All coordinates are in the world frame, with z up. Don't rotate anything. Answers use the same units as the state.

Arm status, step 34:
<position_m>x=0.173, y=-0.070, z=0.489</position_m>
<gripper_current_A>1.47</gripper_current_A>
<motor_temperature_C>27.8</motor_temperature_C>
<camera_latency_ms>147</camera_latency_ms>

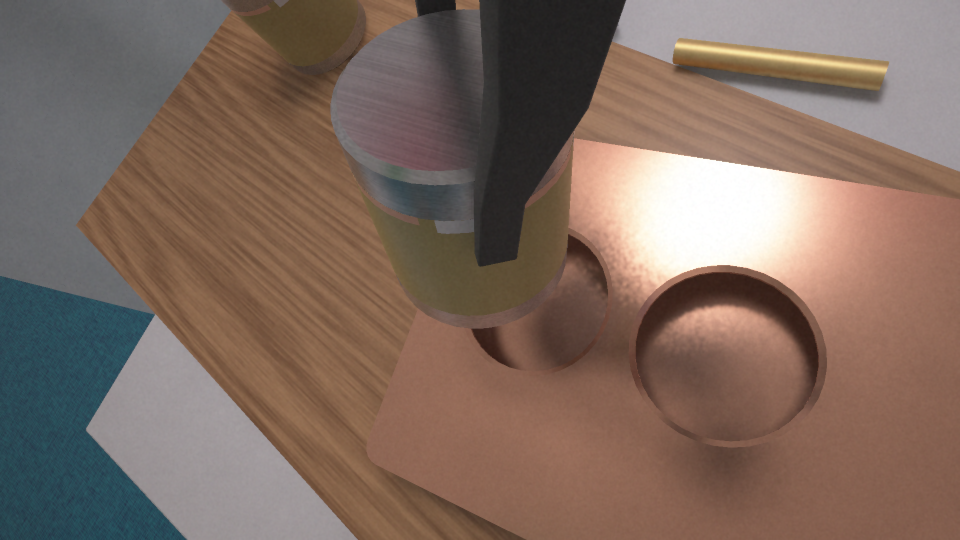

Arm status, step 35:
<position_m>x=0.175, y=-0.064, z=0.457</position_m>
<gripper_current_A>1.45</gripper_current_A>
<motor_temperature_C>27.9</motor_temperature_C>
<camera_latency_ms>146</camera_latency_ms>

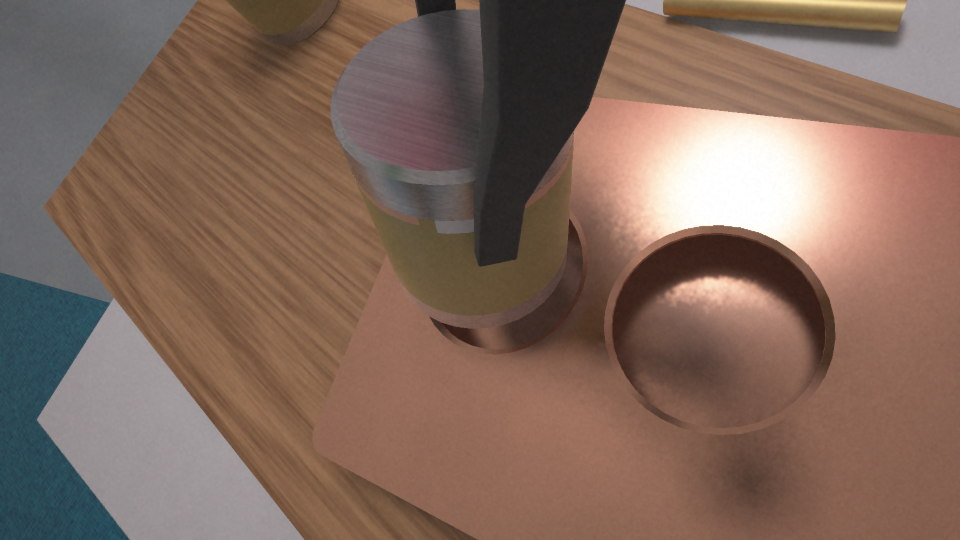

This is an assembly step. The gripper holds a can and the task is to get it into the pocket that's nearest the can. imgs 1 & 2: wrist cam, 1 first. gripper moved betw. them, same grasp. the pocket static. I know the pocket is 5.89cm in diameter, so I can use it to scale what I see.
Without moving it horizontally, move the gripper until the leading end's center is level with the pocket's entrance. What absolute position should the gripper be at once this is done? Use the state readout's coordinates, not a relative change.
x=0.175, y=-0.064, z=0.443
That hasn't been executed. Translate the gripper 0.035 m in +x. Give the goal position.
x=0.210, y=-0.064, z=0.457
